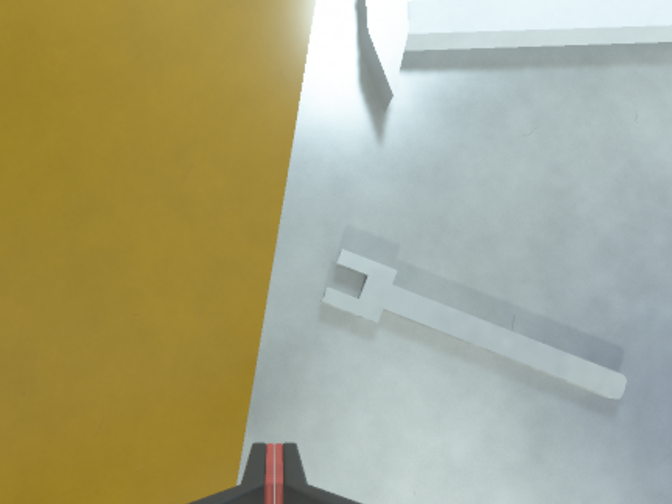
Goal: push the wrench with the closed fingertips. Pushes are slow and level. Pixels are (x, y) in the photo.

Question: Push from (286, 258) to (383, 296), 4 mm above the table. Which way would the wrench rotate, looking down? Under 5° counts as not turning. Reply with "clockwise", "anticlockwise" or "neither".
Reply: neither

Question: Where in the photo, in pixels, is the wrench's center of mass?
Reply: (461, 326)

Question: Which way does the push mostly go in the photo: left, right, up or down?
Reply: right
